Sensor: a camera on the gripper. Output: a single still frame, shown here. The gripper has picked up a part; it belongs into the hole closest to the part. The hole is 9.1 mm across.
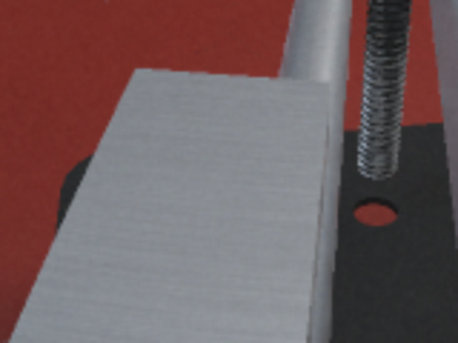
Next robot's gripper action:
It's lined up and straight, so guide it straight in.
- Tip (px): (377, 168)
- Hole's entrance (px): (375, 211)
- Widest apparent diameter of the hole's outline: 45 px
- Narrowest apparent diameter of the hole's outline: 28 px
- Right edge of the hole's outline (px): (397, 212)
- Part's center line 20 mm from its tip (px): (383, 82)
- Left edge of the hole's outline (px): (353, 209)
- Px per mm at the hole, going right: 5.0
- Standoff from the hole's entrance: 10.9 mm
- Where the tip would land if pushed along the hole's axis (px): (373, 210)
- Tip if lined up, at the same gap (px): (378, 169)
